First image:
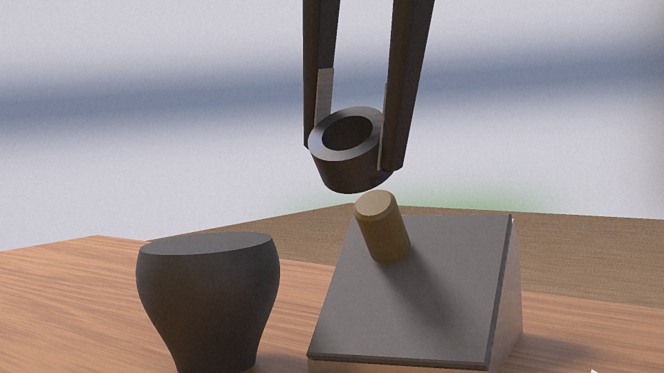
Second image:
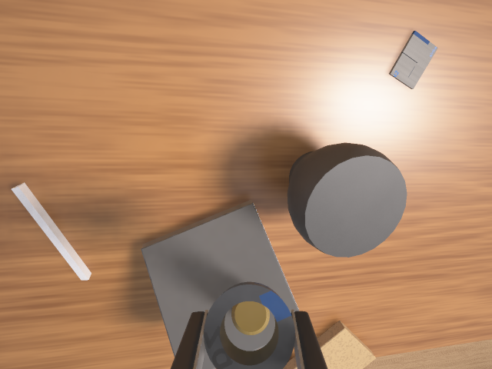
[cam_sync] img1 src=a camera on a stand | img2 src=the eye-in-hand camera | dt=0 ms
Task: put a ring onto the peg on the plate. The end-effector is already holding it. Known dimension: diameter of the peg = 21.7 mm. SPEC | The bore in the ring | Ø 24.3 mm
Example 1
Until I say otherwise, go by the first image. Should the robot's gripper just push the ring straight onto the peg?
Yes. It's lined up and straight, so push it straight on.

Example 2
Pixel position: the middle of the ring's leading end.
(359, 166)

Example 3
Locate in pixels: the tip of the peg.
(373, 202)

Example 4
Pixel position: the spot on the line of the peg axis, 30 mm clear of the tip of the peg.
(356, 157)

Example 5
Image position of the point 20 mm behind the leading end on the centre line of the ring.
(347, 134)

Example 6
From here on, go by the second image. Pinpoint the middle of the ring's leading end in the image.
(249, 323)

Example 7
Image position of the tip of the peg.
(250, 314)

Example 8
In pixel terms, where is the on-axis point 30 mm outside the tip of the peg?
(249, 324)

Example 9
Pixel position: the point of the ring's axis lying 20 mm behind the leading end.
(249, 332)

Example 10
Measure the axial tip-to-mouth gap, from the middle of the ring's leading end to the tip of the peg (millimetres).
24.5 mm

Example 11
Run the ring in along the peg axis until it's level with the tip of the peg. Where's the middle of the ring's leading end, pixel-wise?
(250, 314)

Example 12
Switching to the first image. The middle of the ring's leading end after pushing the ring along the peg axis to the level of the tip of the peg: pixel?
(373, 202)

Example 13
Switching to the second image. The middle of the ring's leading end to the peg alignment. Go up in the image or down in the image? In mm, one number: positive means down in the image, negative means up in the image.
-0.1
